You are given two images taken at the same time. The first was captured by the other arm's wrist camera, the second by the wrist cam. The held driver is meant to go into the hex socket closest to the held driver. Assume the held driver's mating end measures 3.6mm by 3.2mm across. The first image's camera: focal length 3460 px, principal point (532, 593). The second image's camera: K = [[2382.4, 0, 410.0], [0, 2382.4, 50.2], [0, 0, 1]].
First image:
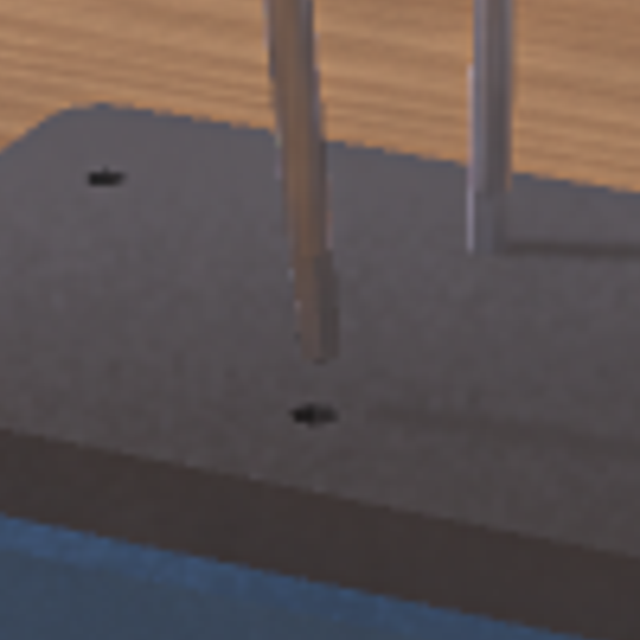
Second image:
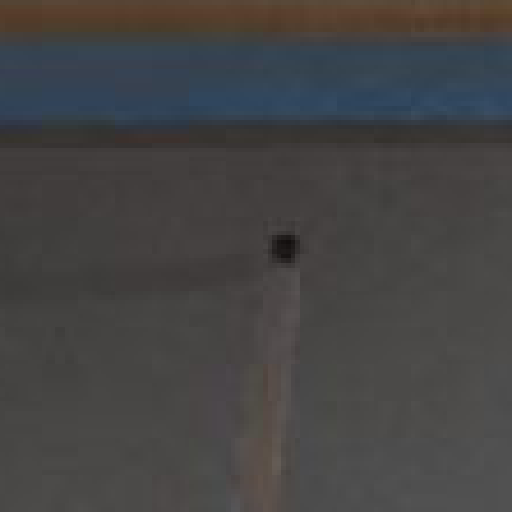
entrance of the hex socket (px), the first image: (314, 414)
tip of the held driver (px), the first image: (320, 353)
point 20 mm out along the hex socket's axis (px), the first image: (313, 179)
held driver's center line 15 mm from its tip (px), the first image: (305, 188)
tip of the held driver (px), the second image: (284, 278)
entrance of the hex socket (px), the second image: (285, 248)
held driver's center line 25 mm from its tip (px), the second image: (274, 346)
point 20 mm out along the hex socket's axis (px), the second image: (276, 327)
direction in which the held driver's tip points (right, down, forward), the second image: [-0.02, -0.18, 0.98]
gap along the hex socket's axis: 4.7 mm
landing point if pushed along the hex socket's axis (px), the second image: (286, 260)
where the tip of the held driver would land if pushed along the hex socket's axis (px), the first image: (321, 407)

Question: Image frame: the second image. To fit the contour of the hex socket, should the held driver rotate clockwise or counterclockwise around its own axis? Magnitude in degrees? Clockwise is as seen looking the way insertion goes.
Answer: Can't tell exactly from this view: probably between 22 deg clockwise and 14 deg counterclockwise. A closer look or another angle would help.

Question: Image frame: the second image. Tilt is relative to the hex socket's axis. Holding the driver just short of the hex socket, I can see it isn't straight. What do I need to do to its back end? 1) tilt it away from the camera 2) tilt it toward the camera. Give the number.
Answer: 1

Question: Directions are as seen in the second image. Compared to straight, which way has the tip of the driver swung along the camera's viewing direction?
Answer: Away from the camera

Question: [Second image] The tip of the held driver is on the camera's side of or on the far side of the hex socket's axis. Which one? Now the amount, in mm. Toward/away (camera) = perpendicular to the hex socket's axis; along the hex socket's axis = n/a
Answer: 1.4 mm to the far side

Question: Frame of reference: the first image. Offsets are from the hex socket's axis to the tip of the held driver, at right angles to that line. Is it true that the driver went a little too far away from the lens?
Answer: Yes

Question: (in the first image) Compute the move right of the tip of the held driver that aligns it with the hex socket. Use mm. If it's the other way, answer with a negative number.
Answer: -0.5
